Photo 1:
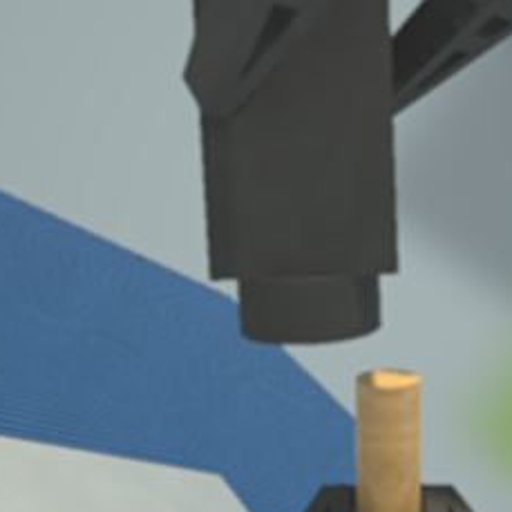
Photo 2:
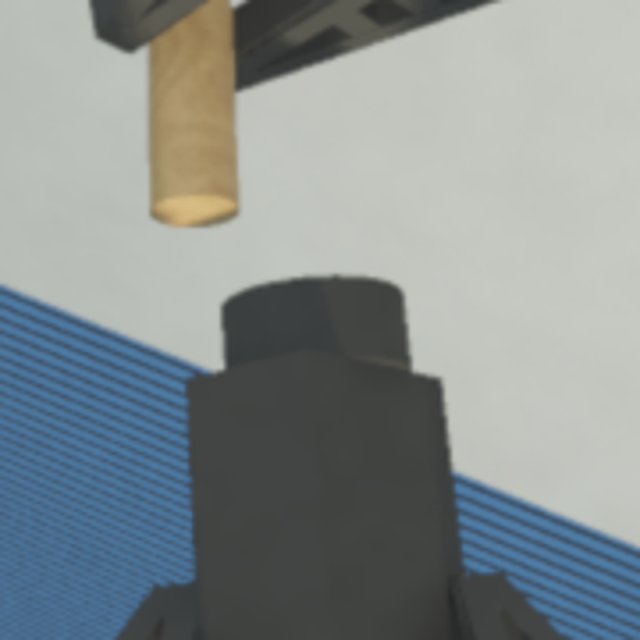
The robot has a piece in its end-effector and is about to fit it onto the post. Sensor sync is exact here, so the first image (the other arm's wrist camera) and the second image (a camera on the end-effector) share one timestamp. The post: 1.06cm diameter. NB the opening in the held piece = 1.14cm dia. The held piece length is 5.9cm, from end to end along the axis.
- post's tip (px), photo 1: (387, 378)
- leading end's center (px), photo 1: (311, 329)
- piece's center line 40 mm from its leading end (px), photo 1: (298, 61)
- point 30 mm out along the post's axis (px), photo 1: (387, 194)
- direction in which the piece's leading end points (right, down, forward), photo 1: [0.04, 0.99, 0.10]
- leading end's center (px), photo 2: (312, 300)
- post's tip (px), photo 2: (194, 212)
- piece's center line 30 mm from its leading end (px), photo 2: (334, 566)
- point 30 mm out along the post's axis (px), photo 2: (201, 474)
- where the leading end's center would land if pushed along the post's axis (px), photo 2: (307, 221)
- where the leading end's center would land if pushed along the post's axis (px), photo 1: (312, 391)
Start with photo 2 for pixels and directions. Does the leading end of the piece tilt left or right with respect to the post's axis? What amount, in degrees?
left, 1°
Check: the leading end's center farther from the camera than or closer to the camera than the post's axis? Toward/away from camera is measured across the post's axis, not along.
farther
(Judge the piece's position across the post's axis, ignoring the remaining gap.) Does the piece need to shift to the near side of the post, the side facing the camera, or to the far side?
near
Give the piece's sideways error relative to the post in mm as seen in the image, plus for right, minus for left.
+13 mm
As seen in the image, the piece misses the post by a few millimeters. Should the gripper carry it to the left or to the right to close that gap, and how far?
To the left, 13 mm
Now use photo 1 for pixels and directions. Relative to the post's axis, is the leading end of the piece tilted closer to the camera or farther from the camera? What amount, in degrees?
0°
